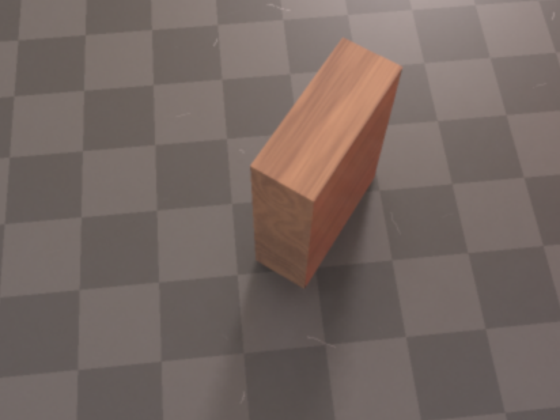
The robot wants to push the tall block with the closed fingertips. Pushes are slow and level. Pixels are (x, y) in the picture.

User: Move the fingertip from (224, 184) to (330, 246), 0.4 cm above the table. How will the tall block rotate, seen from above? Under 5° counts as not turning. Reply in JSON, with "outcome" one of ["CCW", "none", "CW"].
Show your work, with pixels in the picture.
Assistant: In the picture, it goes mostly right.
The center of mass is at (322, 172). Projected to the push's height, it's at (317, 213).
The push's line passes below the center of mass.
Pushing right, below the center of mass, turns it counterclockwise.
Answer: {"outcome": "CCW"}
